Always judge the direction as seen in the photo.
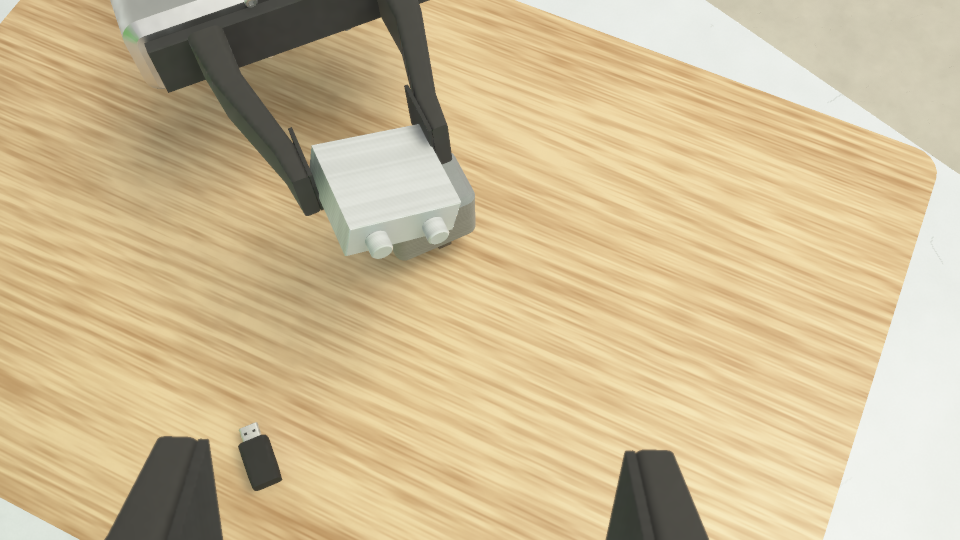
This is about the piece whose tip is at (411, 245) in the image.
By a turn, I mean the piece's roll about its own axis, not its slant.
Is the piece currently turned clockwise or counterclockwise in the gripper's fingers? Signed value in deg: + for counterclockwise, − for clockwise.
-16

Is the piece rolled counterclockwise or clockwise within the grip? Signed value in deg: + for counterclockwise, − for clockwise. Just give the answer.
-16
